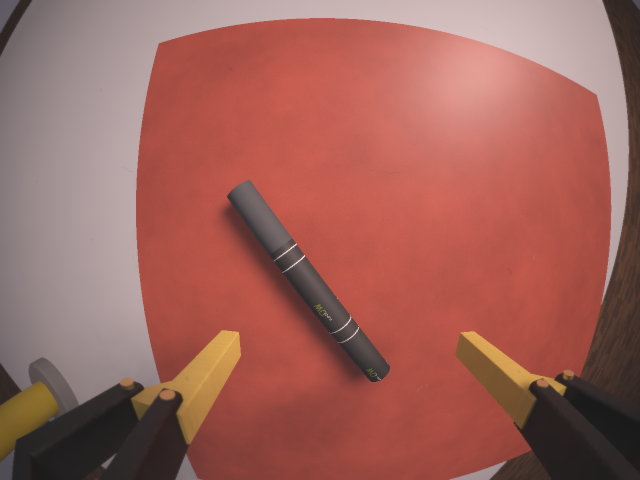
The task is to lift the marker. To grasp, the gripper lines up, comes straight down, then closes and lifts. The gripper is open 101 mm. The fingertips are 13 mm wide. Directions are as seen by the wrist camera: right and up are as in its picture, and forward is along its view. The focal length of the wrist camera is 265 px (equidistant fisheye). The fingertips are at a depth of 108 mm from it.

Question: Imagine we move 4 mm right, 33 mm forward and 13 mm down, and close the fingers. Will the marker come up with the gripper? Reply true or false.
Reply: false

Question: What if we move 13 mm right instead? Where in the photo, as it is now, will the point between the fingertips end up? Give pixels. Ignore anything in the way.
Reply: (382, 349)

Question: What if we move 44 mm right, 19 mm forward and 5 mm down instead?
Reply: (429, 338)

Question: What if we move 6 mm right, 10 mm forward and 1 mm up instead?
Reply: (363, 339)

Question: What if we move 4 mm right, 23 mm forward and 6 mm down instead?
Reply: (356, 343)

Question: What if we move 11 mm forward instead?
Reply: (351, 342)

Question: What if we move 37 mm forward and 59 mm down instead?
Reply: (343, 408)
